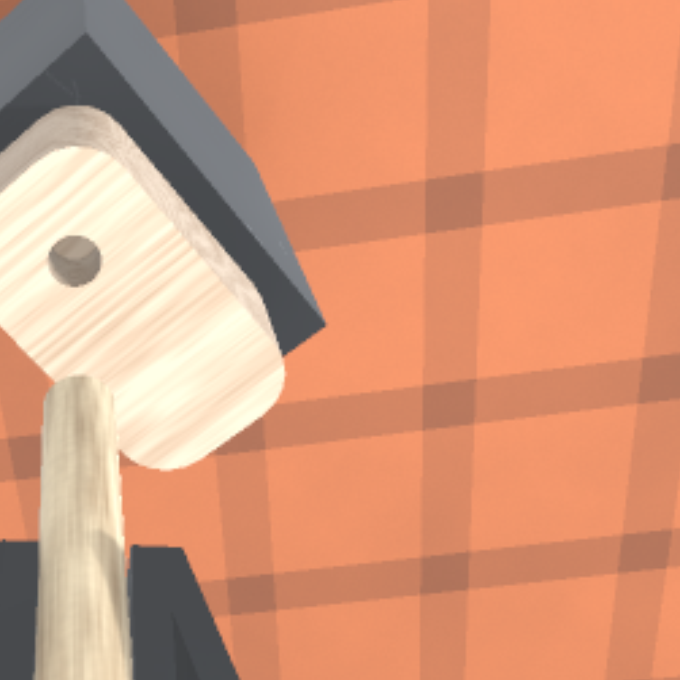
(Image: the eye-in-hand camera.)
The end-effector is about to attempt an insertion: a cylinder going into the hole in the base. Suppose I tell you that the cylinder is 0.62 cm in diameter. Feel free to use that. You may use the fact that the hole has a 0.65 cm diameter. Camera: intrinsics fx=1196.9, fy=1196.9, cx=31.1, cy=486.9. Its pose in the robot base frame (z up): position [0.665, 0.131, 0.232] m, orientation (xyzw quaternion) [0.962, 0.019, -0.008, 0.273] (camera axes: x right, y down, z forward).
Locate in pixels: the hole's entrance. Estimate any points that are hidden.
(74, 261)
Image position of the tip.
(79, 406)
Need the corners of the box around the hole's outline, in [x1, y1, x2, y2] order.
[47, 235, 101, 286]
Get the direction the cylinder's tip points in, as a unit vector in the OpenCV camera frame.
[0.02, -0.56, 0.83]
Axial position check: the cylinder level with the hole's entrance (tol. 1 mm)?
no
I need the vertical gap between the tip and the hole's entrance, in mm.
45 mm
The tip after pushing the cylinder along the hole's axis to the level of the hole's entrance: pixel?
(76, 228)
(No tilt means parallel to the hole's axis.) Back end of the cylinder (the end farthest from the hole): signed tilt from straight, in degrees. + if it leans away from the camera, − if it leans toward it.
2°
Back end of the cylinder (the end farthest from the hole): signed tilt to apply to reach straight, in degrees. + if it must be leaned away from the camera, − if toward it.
-2°
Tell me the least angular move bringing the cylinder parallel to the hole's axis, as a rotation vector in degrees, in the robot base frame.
[-2, 0, 0]
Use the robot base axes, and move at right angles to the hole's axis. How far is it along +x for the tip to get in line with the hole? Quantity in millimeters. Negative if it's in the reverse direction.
0
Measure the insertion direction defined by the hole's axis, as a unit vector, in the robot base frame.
[0.00, 0.00, -1.00]
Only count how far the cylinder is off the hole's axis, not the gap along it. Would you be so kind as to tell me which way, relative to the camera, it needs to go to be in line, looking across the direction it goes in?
Away from the camera
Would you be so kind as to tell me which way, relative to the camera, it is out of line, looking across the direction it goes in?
Toward the camera
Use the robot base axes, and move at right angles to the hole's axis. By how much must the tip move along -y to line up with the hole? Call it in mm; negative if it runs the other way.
4
